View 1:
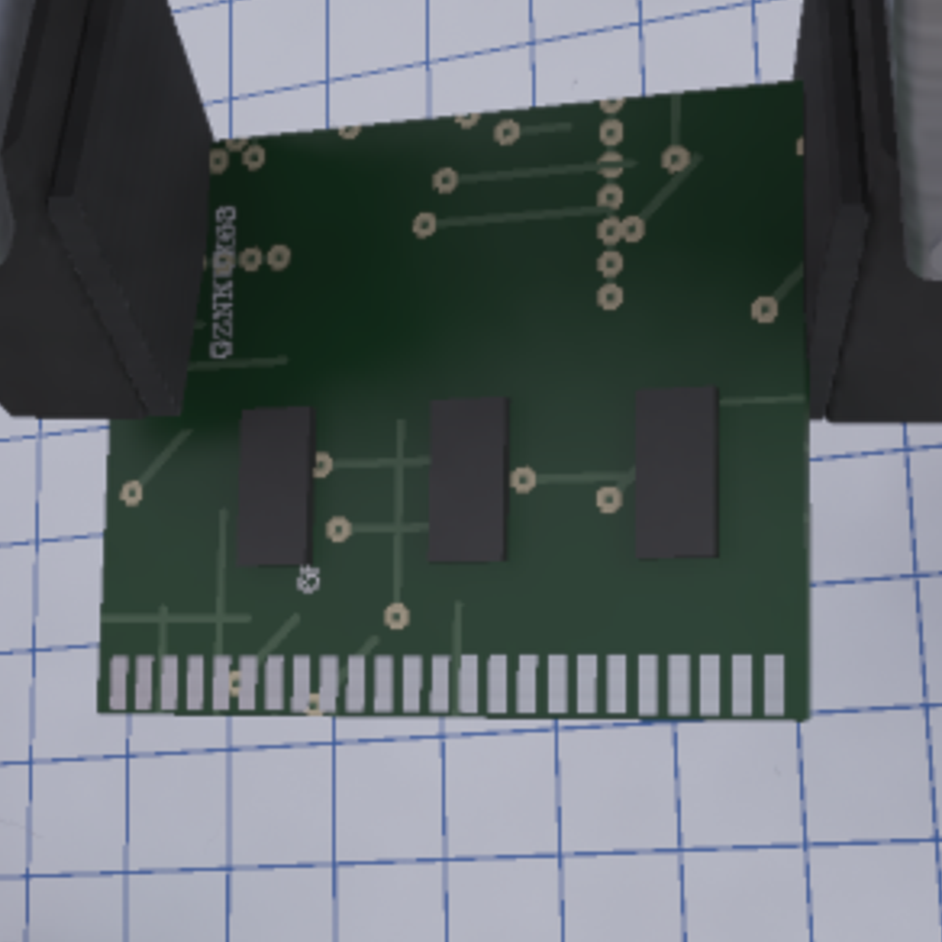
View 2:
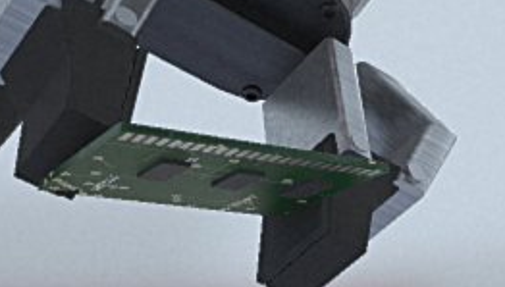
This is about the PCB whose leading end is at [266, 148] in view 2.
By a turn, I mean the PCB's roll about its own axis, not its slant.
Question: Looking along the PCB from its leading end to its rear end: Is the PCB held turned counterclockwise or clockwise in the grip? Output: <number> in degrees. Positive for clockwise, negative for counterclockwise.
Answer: -18
